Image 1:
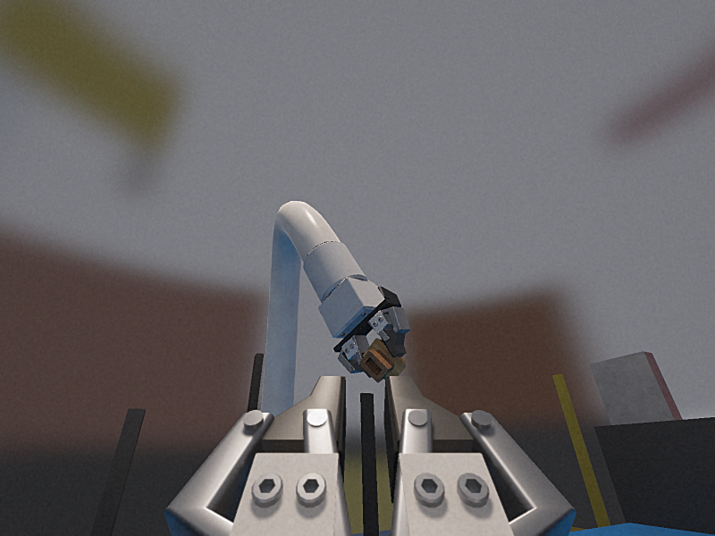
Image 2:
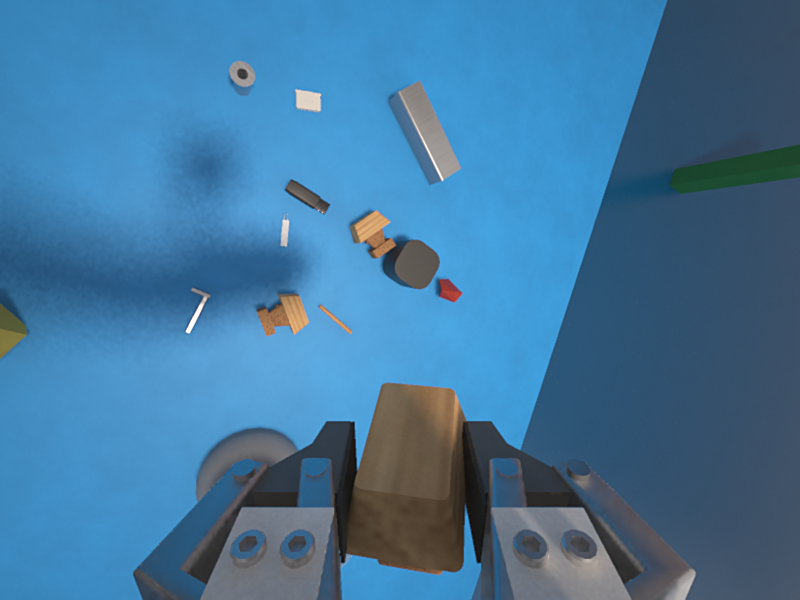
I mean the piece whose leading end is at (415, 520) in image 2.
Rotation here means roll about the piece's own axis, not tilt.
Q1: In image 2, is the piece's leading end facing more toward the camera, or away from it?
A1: away
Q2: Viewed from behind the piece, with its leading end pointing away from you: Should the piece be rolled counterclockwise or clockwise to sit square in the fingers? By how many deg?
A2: 9.6° counterclockwise
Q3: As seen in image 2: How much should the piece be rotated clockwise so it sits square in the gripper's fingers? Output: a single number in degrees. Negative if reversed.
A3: -9.6
